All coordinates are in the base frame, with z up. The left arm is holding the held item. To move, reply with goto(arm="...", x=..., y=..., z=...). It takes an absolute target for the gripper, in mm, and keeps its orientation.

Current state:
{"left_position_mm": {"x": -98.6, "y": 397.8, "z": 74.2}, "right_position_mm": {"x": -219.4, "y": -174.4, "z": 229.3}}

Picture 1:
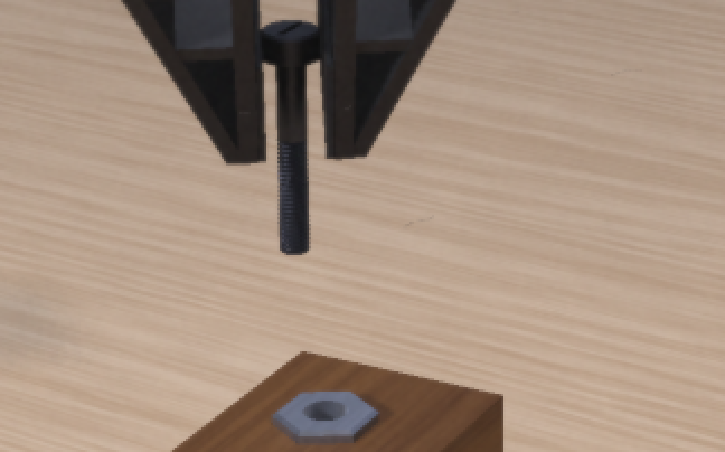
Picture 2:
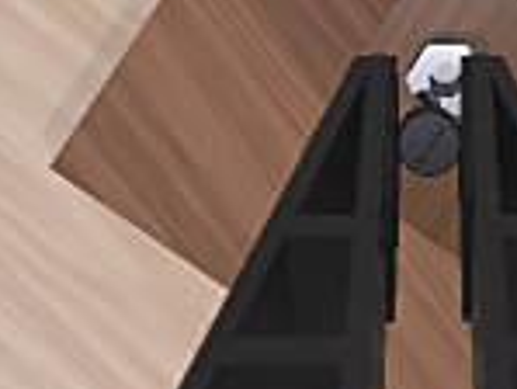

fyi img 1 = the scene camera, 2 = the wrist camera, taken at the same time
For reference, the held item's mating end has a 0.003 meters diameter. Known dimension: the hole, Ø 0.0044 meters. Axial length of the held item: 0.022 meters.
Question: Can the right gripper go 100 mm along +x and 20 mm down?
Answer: goto(arm="right", x=-119.4, y=-174.4, z=209.3)
